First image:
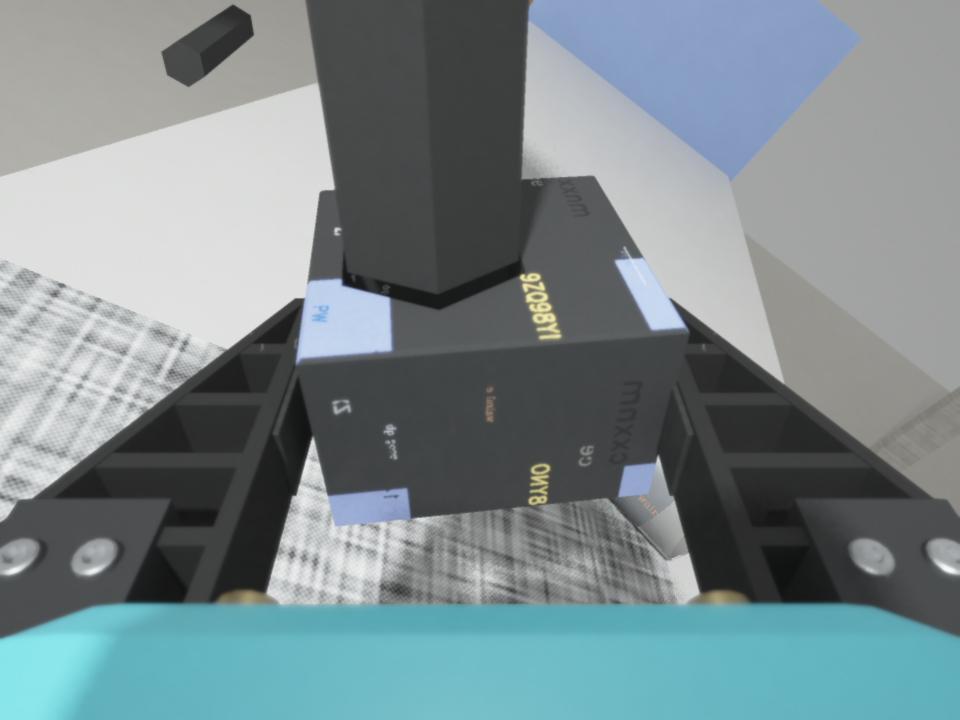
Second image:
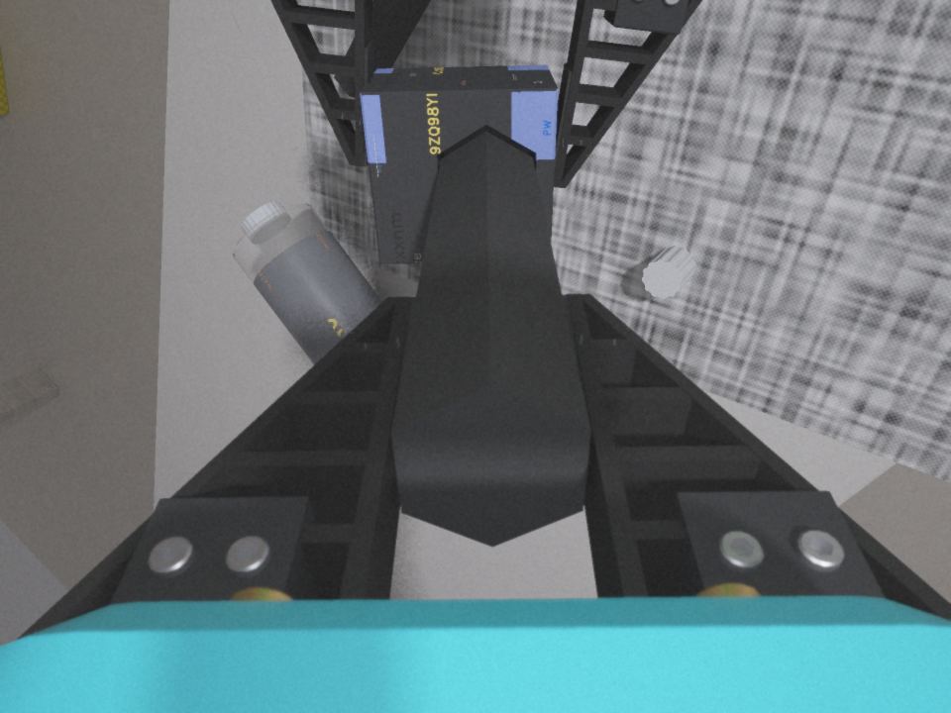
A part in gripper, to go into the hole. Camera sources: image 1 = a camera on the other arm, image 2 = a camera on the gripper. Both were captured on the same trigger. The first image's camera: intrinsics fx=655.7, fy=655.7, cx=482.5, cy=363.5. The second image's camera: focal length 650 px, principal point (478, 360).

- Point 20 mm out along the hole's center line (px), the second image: (487, 209)
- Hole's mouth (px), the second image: (487, 182)
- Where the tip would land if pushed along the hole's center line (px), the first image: (431, 252)
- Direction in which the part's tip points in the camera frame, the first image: [0.00, 0.76, 0.65]
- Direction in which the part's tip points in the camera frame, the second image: [0.01, -0.56, 0.83]
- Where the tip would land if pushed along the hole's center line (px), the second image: (487, 182)
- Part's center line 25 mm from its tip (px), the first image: (420, 64)
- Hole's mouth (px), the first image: (431, 252)
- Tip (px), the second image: (487, 184)
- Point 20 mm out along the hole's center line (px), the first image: (423, 118)

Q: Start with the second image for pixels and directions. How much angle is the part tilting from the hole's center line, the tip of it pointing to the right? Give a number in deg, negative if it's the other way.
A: 0
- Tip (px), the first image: (430, 241)
